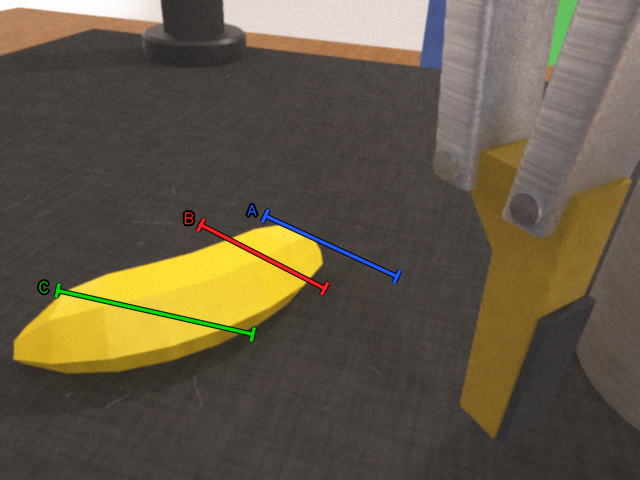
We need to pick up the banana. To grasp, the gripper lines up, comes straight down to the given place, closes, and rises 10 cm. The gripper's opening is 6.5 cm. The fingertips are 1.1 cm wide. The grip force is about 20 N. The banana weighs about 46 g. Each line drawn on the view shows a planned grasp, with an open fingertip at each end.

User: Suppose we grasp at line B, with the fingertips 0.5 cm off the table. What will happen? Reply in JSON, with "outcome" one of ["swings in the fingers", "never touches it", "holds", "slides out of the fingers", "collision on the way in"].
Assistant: {"outcome": "holds"}
